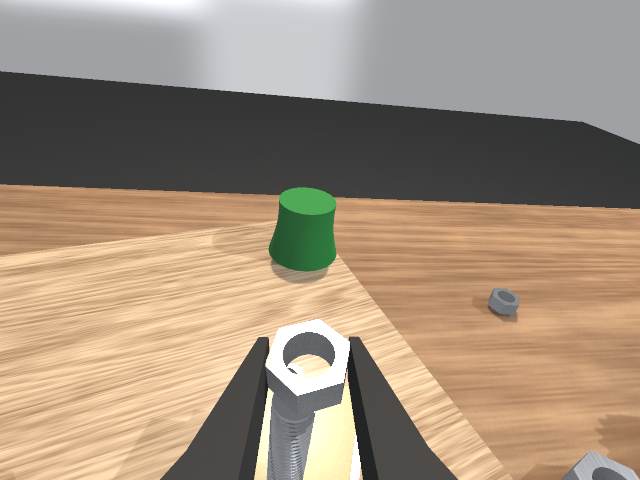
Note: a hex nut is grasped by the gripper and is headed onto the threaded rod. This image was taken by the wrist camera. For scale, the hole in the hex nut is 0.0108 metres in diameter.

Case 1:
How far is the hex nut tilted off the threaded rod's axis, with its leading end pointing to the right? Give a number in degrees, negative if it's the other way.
4.7
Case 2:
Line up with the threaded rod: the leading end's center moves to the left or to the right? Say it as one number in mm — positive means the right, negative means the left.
-2.4
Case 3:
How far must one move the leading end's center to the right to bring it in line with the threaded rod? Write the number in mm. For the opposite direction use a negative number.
-2.4
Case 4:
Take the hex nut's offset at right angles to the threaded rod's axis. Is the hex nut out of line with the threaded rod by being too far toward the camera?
No
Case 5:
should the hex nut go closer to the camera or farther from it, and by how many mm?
closer to the camera, 4.6 mm
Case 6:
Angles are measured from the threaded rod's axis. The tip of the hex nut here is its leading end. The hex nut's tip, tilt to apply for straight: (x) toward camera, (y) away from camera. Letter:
x
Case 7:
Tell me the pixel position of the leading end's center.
[308, 376]
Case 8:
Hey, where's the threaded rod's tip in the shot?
[294, 400]
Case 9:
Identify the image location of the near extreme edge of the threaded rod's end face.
[291, 421]
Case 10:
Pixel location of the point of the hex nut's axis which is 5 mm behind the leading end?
[308, 363]
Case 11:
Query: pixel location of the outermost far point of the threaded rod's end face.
[297, 380]
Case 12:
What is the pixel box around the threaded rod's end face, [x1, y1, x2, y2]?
[272, 380, 316, 421]
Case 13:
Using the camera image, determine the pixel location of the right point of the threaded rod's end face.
[316, 403]
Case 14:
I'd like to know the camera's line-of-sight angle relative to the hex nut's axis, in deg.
30.5 degrees
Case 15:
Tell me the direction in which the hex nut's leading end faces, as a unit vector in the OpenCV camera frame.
[-0.02, 0.78, 0.62]
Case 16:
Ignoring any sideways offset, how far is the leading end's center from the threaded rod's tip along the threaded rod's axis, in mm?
2.4 mm
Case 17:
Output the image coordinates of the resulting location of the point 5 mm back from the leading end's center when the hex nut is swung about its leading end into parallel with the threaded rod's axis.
[311, 361]
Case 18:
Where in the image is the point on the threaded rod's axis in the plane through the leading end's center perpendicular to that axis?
[295, 393]
